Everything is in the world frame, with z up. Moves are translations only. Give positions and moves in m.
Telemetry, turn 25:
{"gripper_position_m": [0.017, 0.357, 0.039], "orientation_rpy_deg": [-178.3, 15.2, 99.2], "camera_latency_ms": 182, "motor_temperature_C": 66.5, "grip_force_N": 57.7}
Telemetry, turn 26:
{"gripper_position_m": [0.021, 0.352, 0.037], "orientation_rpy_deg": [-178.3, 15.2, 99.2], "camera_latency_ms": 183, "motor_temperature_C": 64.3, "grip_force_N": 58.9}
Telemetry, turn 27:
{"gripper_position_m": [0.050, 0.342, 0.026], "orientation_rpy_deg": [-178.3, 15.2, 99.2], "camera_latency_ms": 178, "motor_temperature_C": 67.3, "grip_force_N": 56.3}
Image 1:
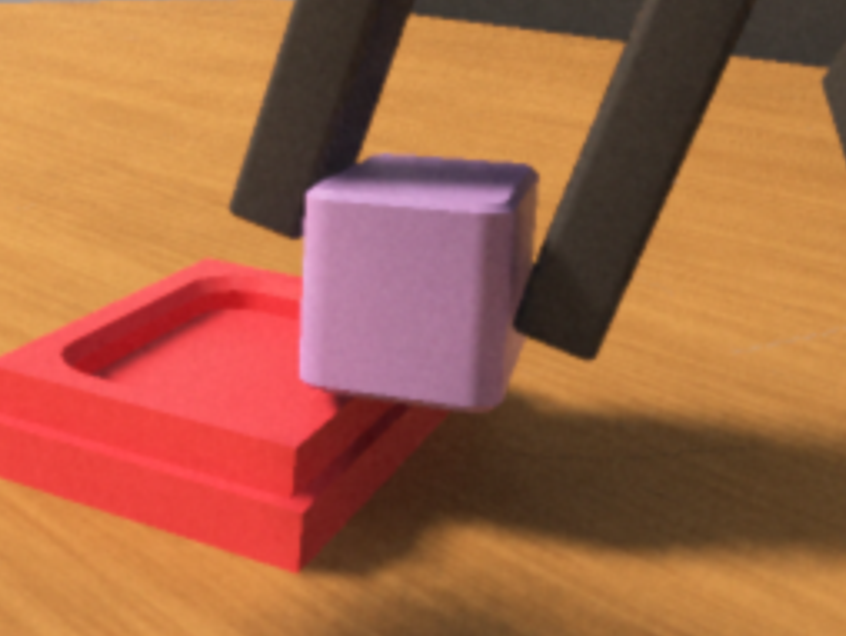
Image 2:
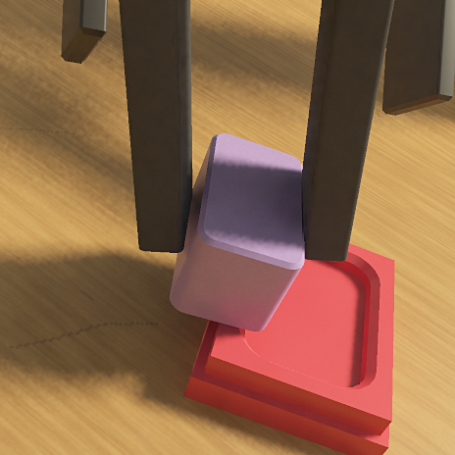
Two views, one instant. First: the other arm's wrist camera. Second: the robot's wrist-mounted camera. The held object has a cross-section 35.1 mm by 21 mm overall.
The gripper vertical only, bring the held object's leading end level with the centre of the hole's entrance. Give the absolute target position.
[0.050, 0.342, 0.024]
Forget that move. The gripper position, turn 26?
[0.021, 0.352, 0.037]
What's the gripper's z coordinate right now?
0.026 m
